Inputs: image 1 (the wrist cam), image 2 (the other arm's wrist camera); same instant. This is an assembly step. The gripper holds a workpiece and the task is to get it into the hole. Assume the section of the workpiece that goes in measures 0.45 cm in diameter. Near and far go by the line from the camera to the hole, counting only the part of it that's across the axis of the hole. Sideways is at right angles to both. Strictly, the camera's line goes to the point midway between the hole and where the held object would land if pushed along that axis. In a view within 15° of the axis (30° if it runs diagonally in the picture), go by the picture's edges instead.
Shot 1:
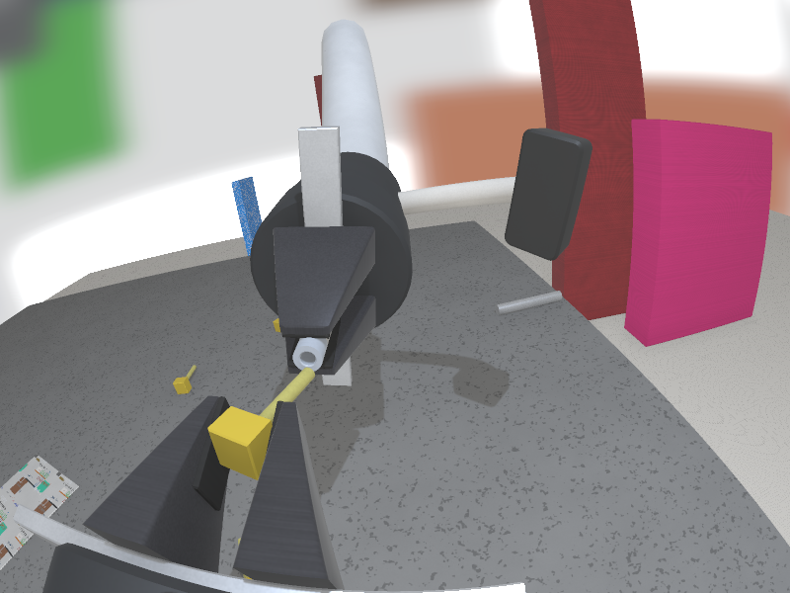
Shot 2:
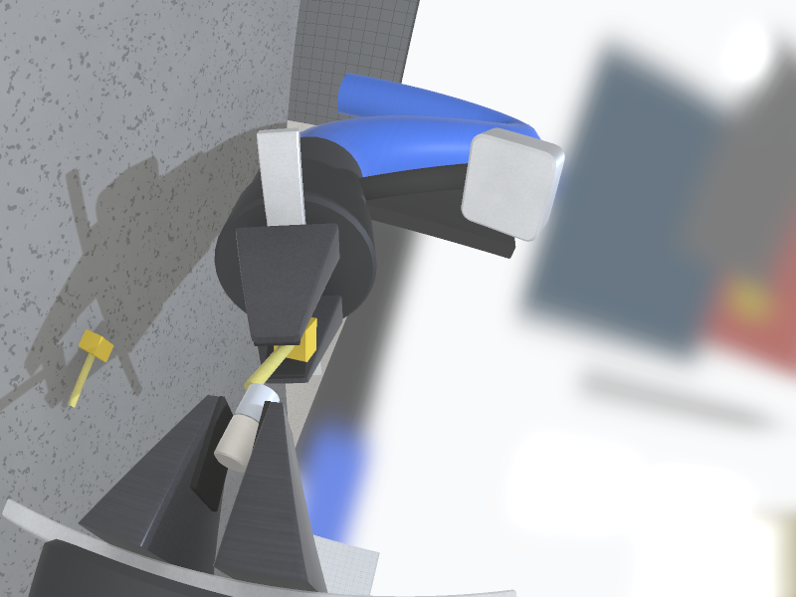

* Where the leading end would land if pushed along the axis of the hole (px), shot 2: (249, 390)
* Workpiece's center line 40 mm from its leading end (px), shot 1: (236, 452)
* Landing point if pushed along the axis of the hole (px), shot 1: (309, 371)
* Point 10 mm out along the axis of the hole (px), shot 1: (301, 376)
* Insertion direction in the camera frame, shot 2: [-0.19, 0.61, -0.77]
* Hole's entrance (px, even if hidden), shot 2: (264, 394)
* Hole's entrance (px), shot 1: (307, 359)
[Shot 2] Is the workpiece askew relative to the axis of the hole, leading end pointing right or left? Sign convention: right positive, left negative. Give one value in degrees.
-8
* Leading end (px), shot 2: (250, 387)
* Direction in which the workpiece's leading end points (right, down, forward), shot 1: [0.31, -0.37, 0.88]
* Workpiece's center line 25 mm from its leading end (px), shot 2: (283, 350)
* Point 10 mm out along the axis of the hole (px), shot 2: (276, 369)
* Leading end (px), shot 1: (309, 373)
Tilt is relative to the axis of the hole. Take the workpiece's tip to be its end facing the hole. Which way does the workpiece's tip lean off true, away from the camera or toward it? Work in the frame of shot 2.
Toward
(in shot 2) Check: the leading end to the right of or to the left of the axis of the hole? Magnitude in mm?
Left, 4.4 mm
